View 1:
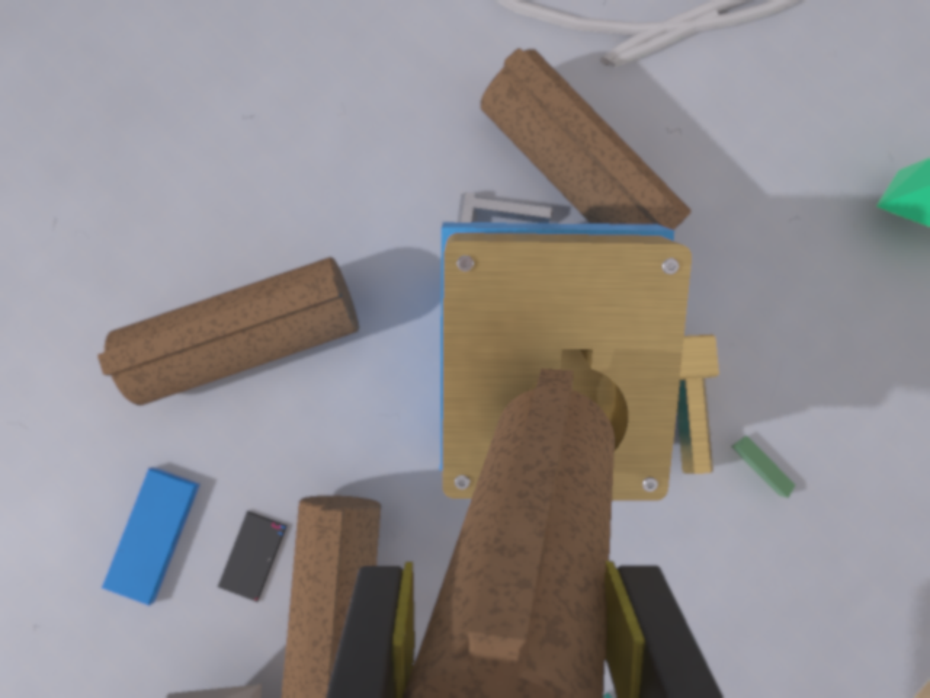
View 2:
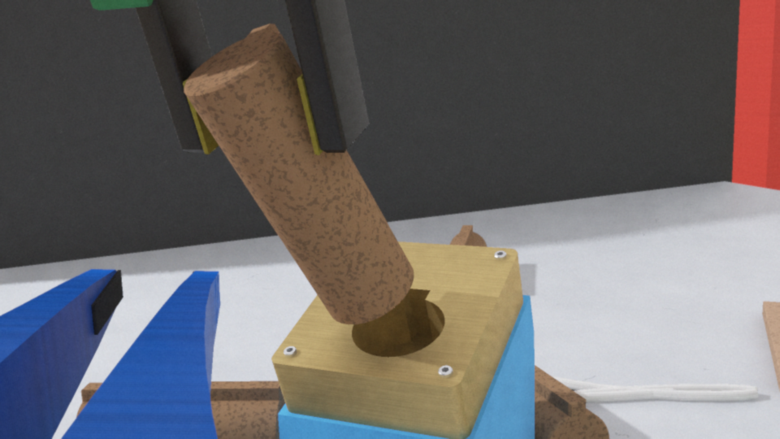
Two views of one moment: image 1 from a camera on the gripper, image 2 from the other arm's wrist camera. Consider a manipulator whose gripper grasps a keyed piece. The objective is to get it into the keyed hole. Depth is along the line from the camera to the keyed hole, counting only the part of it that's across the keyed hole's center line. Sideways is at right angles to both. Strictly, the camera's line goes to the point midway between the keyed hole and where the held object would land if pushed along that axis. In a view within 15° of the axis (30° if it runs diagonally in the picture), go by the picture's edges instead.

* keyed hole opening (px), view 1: (572, 419)
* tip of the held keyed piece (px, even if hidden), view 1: (554, 437)
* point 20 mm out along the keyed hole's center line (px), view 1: (585, 449)
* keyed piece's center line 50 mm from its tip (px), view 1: (528, 573)
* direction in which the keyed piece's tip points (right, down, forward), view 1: [0.21, -0.40, 0.89]
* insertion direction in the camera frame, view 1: [0.00, -0.27, 0.96]
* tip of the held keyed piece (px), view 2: (371, 291)
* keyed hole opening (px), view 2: (398, 325)
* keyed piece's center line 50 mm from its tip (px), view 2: (296, 166)
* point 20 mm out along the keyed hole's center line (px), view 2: (386, 274)
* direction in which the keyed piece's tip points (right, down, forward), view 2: [0.42, 0.75, 0.51]
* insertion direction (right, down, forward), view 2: [0.18, 0.85, 0.49]
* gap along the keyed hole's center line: 12.9 mm
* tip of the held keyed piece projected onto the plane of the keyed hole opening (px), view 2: (379, 323)
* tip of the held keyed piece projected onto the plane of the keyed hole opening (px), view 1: (548, 419)
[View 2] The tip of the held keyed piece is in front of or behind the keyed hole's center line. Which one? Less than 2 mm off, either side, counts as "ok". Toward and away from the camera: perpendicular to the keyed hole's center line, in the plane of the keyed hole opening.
behind
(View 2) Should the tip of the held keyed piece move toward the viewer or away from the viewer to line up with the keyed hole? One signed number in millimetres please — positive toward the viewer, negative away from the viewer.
3.3
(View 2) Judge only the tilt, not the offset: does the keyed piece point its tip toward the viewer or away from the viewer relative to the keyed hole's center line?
away
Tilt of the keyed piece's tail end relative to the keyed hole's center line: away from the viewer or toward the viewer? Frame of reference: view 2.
toward
